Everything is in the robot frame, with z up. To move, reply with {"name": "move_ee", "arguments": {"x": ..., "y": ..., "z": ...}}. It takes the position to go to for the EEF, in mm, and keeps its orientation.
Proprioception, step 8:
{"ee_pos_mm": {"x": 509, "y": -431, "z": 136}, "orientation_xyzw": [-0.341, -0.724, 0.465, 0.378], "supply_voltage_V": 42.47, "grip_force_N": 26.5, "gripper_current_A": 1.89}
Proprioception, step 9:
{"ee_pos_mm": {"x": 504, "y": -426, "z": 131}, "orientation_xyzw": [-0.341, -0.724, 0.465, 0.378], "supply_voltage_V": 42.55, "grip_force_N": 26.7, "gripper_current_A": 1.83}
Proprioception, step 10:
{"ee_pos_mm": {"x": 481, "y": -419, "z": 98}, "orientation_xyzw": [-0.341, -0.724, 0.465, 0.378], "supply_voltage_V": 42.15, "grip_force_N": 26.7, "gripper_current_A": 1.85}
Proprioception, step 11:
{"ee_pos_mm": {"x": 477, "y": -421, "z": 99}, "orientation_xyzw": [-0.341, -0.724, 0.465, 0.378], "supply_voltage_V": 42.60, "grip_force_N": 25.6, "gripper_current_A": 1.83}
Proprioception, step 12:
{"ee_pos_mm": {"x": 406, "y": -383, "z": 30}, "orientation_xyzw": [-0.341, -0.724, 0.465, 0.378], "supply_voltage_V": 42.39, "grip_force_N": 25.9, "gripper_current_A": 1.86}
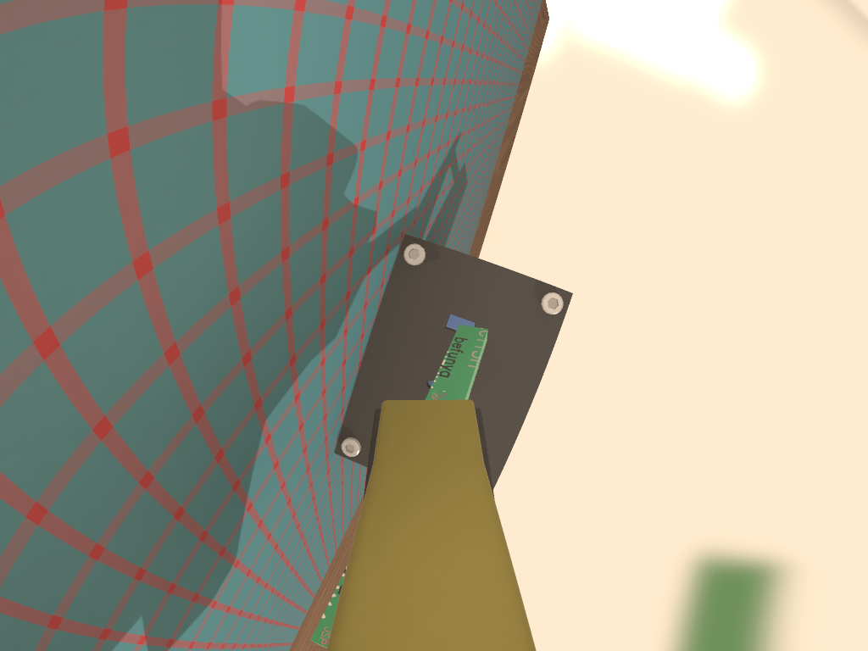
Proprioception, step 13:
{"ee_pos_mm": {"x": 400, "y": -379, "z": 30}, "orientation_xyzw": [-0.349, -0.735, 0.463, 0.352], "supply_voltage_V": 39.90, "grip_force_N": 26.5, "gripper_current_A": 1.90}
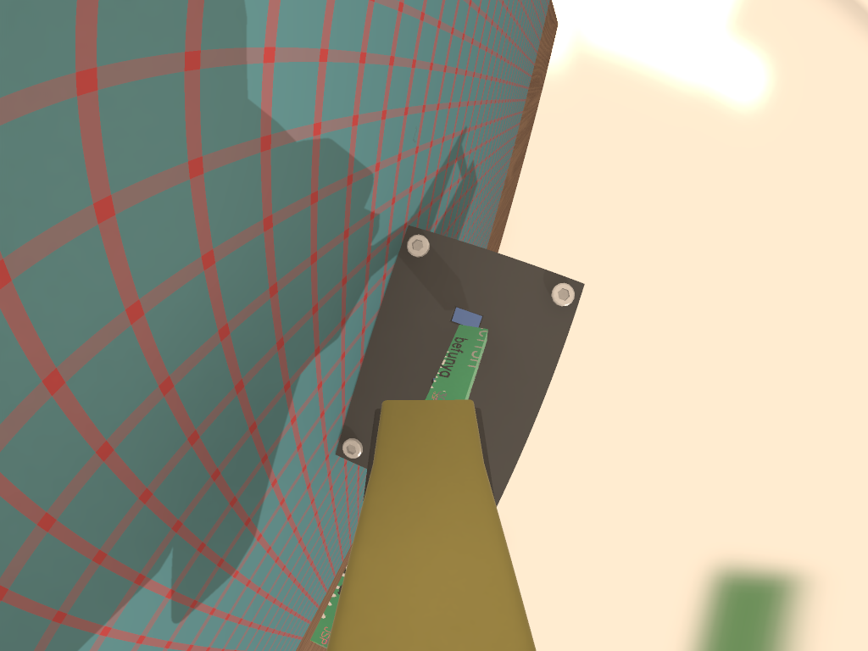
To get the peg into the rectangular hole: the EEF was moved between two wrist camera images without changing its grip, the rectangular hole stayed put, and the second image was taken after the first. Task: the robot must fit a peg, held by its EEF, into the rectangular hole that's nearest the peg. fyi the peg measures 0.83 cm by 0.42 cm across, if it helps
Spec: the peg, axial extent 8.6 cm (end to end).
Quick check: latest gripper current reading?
1.90 A
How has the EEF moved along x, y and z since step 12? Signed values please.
{"x": -6, "y": 4, "z": 0}
